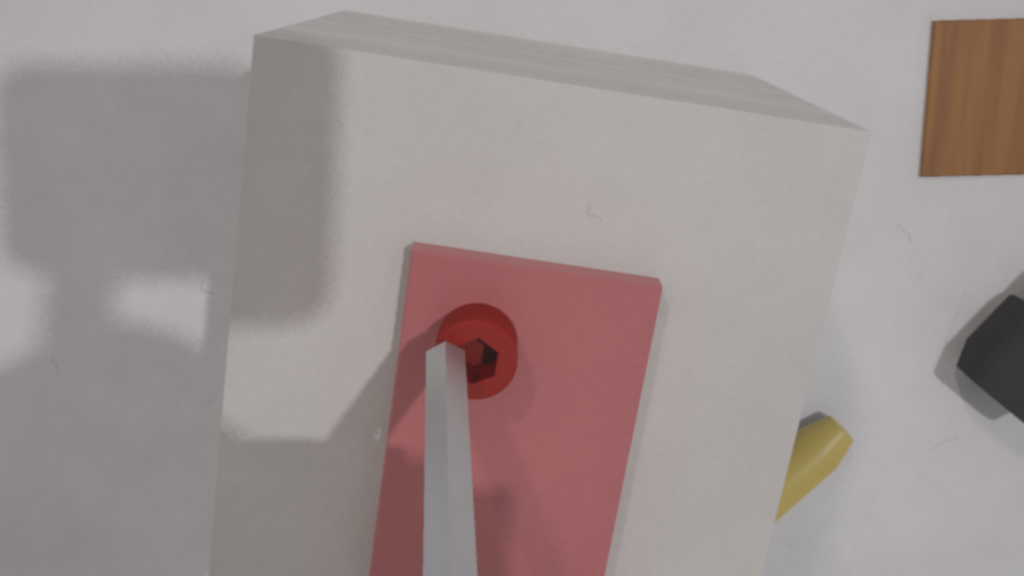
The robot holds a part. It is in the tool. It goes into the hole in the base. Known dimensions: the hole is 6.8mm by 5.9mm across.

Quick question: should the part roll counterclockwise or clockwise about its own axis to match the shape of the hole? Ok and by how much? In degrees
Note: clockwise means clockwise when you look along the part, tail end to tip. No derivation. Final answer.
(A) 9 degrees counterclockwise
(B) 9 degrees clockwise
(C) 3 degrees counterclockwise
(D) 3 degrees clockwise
B
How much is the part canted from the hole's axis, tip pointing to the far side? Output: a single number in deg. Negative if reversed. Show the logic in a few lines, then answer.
If it were straight, the part would be seen about 21° from end-on
It's seen about 28° from end-on
Its tail end leans 28 - 21 = 7° to the far side, so its tip points to the near side
So: -7
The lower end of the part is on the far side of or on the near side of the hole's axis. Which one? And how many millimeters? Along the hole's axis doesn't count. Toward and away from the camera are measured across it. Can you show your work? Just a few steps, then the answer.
Tip at (445, 359), hole at (475, 361)
Gap along the axis ≈ 1.8 mm
Pushed straight in, it lands at (446, 354)
Its miss has a component of 2.3 px to the near side
Scale that way ≈ 6.94 px/mm
Offset = 2.3 / 6.94 = 0.3 mm
So: 0.3 mm to the near side
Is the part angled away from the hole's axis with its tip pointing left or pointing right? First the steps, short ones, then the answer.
Tip at (445, 359)
30 mm back along its center line: (448, 489)
If it were straight, that would be at (428, 457)
The difference has a component of 24.5 px right
At about 9.29 px/mm, that's 24.5 / 9.29 = 2.6 mm
Its tail end leans asin(2.6 / 30) = 5° that way, so its tip points left
So: left
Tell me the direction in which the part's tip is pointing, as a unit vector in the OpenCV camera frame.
[-0.07, -0.41, 0.91]
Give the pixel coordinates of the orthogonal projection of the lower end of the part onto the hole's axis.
(474, 365)
